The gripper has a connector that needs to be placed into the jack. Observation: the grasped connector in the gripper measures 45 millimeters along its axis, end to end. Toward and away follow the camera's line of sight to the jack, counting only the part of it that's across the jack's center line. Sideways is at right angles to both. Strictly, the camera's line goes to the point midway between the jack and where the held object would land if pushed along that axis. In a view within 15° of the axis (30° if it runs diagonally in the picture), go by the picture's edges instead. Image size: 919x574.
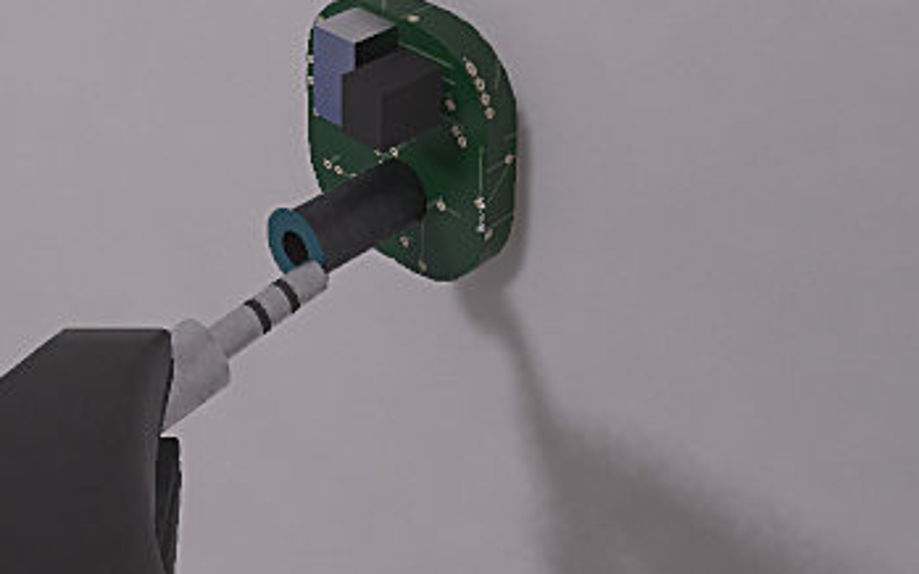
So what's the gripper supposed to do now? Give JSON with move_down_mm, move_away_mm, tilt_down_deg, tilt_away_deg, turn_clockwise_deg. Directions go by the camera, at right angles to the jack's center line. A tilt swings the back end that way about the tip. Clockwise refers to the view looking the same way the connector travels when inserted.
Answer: {"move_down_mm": -3.1, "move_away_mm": 2.5, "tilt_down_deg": -5, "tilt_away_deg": -5, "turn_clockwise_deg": 0}
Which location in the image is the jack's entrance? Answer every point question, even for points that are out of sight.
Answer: (295, 249)
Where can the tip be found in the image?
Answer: (320, 271)
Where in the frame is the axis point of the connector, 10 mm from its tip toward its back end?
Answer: (240, 328)
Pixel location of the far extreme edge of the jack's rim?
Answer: (286, 254)
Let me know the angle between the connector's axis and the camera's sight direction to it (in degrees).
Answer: 63°
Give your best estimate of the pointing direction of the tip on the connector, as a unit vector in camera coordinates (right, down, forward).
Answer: [0.68, -0.37, 0.63]
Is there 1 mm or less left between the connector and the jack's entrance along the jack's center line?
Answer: Yes
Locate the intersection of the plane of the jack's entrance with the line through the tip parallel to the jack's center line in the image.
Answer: (322, 270)
